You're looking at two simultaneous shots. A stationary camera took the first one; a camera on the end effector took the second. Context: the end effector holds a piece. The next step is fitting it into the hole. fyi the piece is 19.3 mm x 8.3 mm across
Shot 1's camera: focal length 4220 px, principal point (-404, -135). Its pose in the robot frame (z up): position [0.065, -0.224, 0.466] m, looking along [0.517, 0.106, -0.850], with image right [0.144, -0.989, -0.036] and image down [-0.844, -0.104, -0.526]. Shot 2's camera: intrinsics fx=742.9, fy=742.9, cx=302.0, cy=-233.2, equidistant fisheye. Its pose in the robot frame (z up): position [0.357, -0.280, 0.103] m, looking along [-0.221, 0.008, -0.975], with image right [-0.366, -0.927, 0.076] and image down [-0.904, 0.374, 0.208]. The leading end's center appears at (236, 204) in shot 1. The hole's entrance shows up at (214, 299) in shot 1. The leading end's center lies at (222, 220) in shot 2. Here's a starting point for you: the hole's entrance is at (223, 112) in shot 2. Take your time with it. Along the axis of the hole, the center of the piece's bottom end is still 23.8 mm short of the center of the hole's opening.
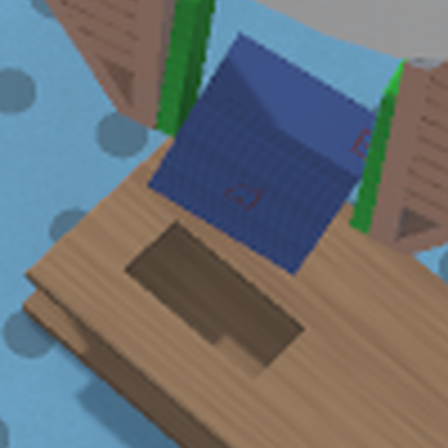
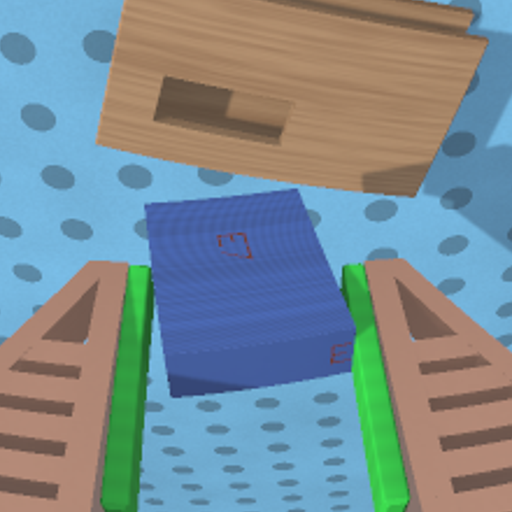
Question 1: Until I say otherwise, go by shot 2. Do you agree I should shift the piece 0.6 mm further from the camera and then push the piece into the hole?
No. Tilt the piece's rear end 9° to the left and 5° further from the camera, pivoting on its leading end. Roll it 14° clockwise, as seen from its rear end. Then make that move, and push it straight in.
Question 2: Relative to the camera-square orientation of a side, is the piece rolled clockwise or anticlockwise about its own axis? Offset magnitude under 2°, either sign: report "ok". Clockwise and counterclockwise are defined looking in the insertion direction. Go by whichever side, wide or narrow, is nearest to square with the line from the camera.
clockwise
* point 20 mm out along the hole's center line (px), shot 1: (229, 222)
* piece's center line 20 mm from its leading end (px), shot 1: (287, 124)
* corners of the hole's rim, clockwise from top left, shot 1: (122, 270), (175, 219), (306, 328), (253, 380)
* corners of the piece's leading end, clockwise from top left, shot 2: (144, 203), (297, 187), (296, 233), (149, 249)
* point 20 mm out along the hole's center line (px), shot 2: (222, 203)
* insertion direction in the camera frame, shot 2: [-0.08, -0.21, 0.98]
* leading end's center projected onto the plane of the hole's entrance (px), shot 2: (224, 110)
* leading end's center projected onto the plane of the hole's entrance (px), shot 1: (217, 296)
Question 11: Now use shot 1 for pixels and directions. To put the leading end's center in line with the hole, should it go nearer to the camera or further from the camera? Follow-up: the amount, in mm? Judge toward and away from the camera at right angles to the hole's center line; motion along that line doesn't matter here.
nearer, 0.5 mm
